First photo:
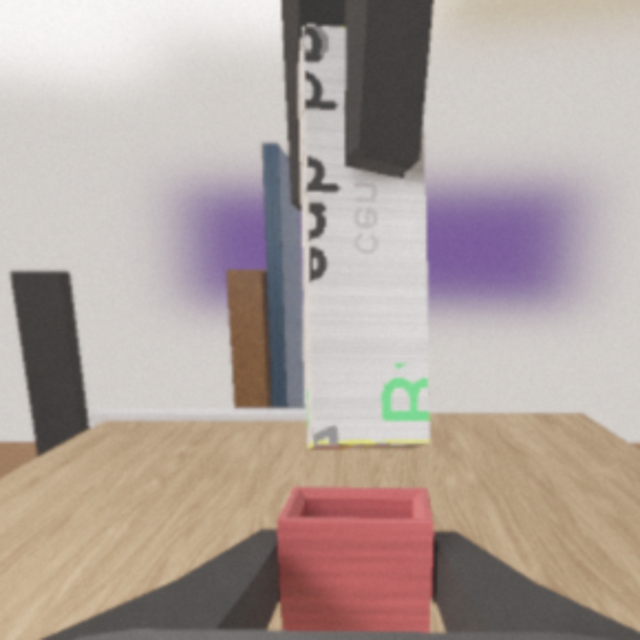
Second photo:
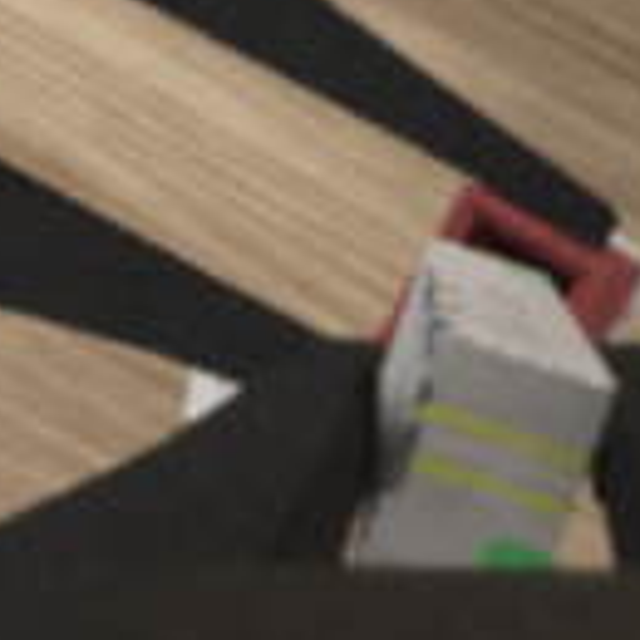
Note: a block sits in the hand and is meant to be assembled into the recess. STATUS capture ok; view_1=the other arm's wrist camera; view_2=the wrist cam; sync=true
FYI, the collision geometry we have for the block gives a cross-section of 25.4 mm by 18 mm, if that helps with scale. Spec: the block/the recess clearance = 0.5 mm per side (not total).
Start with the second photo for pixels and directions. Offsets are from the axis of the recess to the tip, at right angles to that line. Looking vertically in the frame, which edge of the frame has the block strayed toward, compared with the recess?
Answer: The bottom edge
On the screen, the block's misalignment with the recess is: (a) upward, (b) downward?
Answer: (b) downward
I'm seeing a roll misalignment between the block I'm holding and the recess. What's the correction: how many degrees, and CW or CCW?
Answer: 10.6° CW
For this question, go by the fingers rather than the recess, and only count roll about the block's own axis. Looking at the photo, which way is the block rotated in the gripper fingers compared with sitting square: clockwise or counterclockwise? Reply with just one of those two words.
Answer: clockwise
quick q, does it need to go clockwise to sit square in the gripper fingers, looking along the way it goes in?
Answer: no
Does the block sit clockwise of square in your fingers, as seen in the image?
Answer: Yes
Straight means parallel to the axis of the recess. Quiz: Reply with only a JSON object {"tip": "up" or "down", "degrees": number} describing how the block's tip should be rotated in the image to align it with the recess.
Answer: {"tip": "down", "degrees": 6.5}
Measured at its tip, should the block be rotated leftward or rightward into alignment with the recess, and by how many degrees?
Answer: Rightward, 15.0°
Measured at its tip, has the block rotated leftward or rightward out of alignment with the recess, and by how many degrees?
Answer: Leftward, 15.0°
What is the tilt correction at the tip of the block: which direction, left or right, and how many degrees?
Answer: Right, 15.0°
